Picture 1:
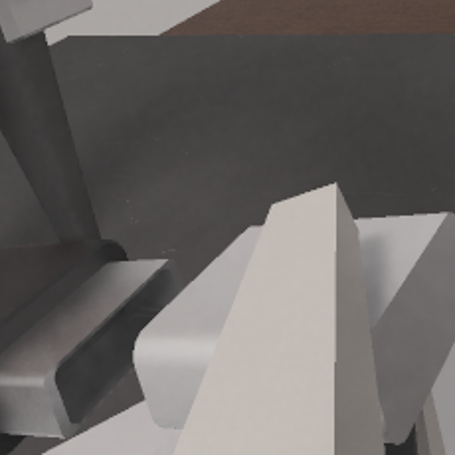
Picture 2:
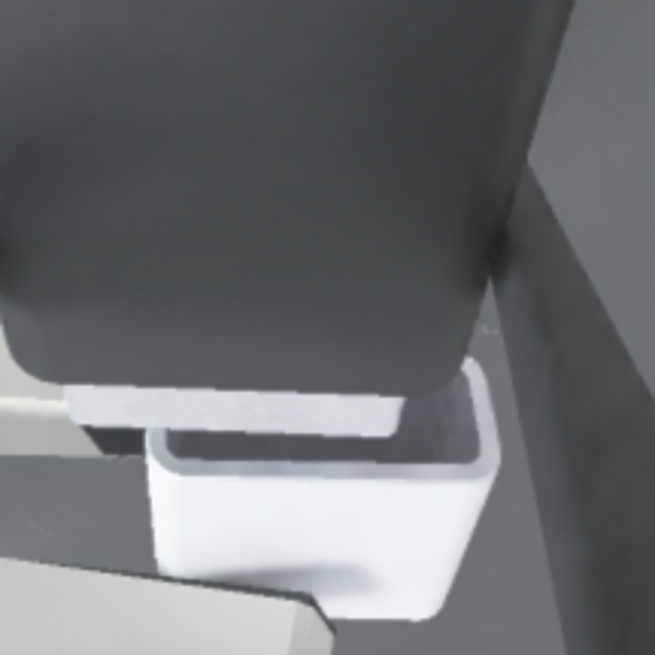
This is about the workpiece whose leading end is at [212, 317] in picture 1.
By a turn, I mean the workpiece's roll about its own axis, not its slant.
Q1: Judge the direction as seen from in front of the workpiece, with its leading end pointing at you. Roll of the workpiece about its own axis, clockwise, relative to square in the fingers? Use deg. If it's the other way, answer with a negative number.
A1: -13

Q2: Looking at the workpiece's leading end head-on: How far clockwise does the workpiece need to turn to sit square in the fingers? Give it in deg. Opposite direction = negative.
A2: 13

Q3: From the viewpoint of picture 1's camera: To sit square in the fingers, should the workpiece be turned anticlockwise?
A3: yes
